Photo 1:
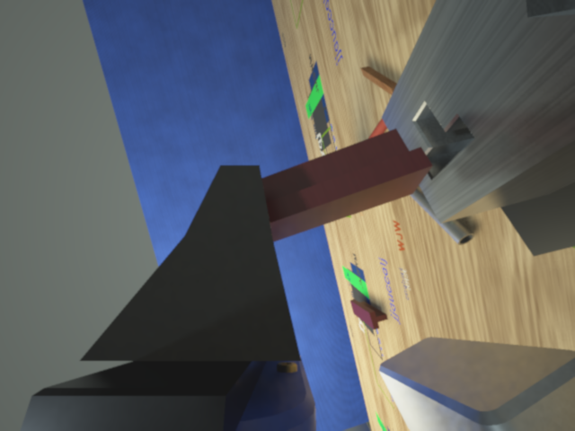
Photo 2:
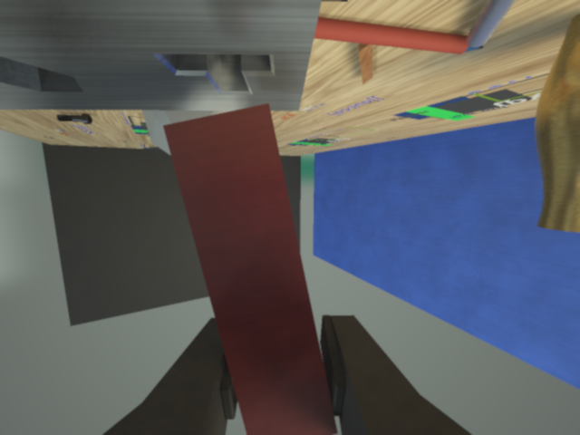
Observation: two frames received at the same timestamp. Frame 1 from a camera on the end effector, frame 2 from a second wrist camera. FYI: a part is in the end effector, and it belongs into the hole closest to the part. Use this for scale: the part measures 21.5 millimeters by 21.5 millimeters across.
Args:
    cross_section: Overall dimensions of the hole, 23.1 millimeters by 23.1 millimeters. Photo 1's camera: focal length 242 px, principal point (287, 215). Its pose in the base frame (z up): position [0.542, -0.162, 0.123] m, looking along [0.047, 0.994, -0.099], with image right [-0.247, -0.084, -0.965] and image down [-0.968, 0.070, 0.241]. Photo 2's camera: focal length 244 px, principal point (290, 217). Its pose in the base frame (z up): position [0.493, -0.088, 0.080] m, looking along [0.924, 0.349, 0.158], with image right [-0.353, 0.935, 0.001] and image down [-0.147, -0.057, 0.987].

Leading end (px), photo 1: (407, 156)
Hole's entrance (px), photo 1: (433, 135)
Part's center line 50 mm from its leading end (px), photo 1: (277, 203)
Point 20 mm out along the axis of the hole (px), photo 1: (383, 147)
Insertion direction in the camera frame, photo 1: [0.97, -0.24, 0.10]
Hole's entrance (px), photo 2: (226, 78)
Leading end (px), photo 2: (227, 126)
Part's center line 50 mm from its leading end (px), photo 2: (272, 315)
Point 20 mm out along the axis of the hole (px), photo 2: (230, 158)
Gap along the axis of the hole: 13 mm
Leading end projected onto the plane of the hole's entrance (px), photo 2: (225, 68)
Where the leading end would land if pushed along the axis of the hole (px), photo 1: (439, 149)
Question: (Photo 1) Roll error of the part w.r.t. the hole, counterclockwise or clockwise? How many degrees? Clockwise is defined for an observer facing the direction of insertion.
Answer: Clockwise, 1°
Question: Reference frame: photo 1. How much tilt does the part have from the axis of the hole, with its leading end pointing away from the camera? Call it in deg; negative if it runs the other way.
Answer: -10
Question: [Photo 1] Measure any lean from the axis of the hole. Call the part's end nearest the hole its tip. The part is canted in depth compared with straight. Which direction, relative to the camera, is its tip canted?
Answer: Toward the camera
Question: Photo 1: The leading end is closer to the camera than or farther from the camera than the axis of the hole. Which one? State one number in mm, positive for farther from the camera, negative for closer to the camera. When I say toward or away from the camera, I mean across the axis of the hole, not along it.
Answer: -2
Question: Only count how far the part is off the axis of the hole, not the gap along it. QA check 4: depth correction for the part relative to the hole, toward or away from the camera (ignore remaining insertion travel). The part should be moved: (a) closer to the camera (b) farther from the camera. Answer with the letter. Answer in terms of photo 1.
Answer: b
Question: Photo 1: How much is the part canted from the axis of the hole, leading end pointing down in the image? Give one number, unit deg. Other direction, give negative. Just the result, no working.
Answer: -7
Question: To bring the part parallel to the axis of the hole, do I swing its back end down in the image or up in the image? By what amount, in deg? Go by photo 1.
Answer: Up, 7°
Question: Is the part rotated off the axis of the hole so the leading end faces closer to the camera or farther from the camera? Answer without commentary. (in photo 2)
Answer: Farther
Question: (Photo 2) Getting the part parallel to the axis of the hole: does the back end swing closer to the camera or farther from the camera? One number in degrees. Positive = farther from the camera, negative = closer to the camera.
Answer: 4
